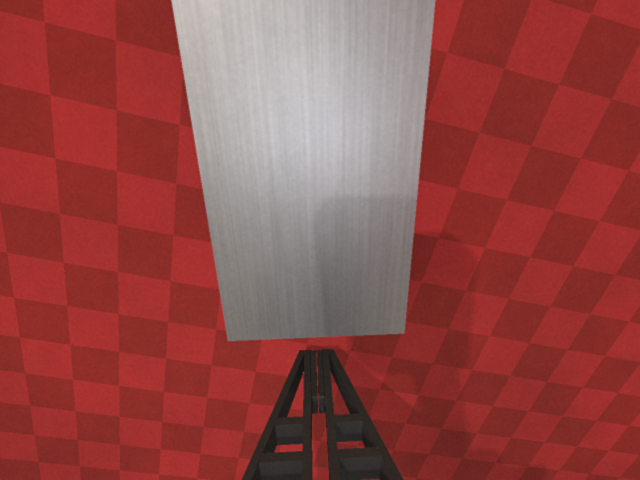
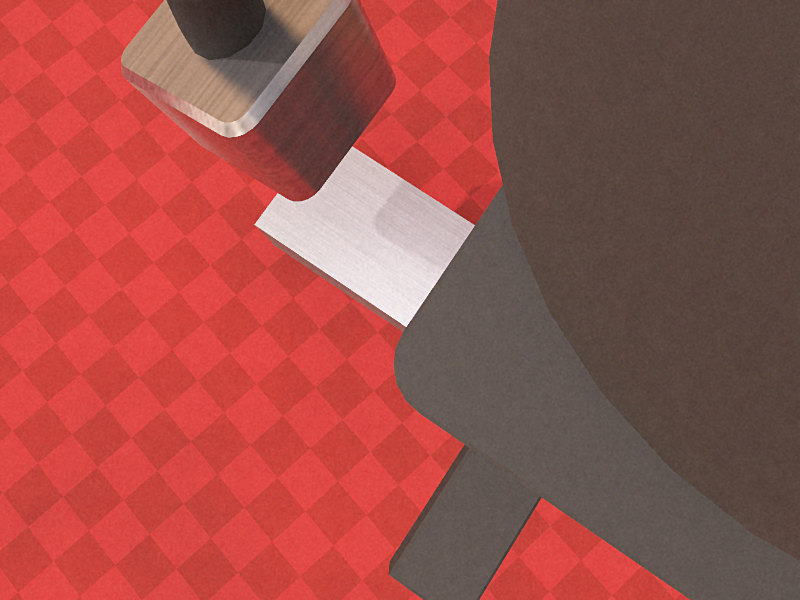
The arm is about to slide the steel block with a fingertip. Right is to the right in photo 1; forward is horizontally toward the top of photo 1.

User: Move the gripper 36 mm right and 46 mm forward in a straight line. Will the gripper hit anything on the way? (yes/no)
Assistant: yes
